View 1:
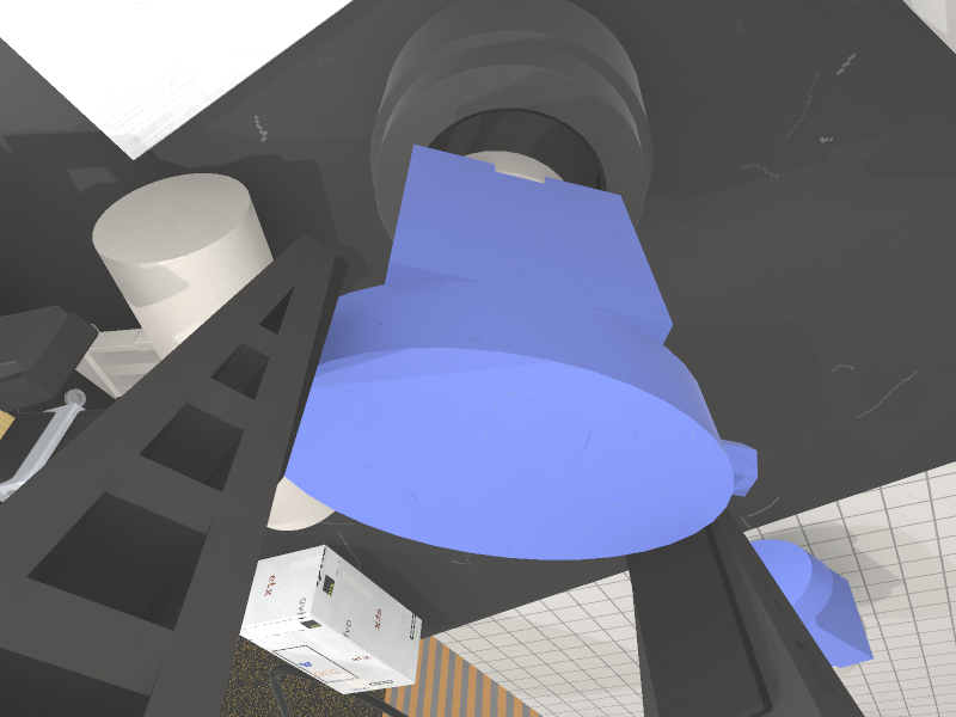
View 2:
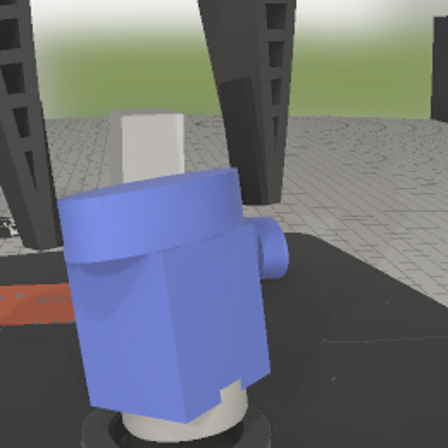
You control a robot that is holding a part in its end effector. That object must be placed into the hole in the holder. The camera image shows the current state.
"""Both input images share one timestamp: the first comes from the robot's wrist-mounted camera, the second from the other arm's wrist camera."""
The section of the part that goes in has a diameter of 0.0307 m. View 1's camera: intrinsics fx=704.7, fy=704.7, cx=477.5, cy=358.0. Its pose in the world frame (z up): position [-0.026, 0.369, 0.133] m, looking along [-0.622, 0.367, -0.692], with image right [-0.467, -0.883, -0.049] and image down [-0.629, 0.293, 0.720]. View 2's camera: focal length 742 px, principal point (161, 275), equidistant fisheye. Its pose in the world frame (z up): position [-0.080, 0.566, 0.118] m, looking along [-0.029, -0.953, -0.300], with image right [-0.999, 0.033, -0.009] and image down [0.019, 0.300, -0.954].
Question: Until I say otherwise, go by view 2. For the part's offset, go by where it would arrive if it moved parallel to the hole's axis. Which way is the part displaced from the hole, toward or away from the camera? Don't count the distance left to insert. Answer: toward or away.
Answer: toward
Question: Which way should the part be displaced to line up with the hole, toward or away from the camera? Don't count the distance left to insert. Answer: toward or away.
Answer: away
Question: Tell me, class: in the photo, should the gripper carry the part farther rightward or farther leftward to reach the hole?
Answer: It should carry it farther leftward.
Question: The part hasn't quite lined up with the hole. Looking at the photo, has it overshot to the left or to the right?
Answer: It has overshot to the right.
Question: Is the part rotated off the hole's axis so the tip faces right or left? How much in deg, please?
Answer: 8° right
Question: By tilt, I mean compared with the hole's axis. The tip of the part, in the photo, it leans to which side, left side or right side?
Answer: right
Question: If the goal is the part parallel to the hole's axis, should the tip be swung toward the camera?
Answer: no
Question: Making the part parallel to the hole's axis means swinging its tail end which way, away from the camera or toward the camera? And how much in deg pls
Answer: 7° toward
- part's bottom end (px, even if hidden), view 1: (493, 233)
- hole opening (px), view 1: (508, 199)
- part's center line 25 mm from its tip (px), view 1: (497, 309)
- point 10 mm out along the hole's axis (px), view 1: (507, 233)
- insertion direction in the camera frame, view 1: [0.05, -0.72, 0.69]
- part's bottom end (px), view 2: (186, 417)
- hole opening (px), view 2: (176, 426)
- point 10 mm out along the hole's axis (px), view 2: (176, 391)
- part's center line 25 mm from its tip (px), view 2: (171, 319)
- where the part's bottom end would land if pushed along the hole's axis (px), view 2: (186, 434)
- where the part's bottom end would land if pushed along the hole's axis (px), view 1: (494, 217)
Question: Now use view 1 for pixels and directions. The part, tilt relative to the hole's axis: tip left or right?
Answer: left
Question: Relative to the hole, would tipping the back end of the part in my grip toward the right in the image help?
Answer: No
